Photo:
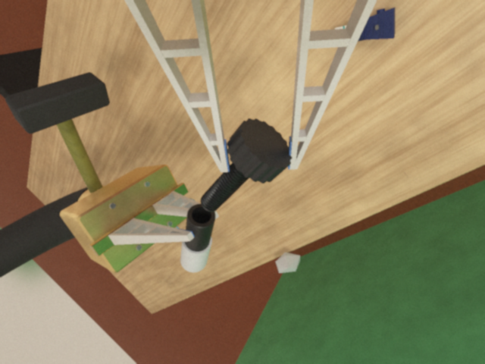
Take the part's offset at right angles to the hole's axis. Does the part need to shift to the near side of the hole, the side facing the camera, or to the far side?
far
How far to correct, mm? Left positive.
3.2 mm
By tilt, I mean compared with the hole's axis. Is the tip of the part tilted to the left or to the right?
The tip is tilted to the left.
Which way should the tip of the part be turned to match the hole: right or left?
Right
